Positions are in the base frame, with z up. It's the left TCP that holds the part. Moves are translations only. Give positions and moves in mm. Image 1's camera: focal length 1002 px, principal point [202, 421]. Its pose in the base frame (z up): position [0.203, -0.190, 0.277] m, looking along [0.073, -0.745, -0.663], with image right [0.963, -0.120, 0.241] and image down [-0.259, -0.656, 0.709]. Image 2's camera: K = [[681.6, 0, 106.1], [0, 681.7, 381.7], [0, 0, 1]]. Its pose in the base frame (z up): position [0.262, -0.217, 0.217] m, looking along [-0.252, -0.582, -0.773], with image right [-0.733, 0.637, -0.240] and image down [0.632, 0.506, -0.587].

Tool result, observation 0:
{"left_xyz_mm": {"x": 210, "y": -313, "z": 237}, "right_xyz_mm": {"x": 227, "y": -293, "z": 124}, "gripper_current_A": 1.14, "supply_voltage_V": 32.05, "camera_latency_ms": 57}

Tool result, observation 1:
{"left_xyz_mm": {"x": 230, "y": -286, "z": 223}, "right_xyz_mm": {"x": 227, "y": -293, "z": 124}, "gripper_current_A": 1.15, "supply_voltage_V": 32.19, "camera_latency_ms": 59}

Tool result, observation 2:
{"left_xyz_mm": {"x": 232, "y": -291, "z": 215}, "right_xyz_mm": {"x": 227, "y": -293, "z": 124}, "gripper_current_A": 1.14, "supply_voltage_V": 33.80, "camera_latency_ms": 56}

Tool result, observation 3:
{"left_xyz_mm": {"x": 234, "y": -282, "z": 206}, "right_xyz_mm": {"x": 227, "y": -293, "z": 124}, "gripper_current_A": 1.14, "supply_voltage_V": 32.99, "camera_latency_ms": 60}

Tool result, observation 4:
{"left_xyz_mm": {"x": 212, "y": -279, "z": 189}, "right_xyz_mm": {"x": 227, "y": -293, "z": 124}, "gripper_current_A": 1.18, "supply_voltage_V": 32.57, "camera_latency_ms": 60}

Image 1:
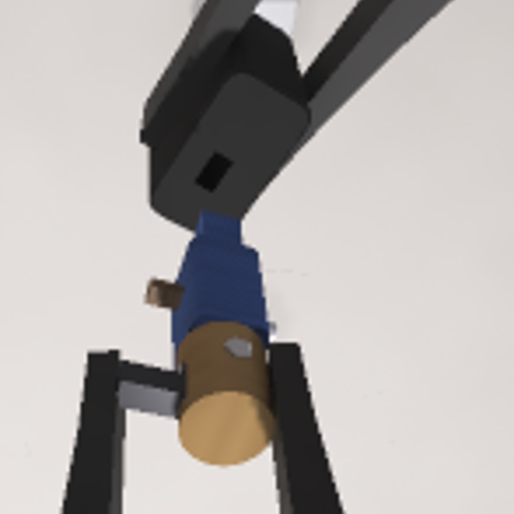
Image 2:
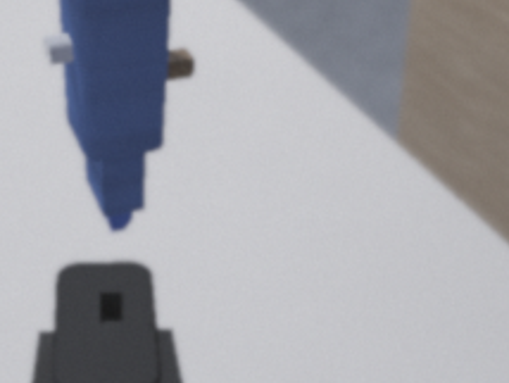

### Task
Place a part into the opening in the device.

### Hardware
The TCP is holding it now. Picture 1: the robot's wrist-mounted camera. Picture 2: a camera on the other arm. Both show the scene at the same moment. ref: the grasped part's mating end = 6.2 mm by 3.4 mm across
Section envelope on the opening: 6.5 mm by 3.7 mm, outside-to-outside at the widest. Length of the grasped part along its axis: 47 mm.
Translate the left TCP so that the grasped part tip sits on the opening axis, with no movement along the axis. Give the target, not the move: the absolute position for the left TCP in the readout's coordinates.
{"x": 213, "y": -279, "z": 189}

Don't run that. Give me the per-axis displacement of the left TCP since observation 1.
{"x": -18, "y": 7, "z": -34}
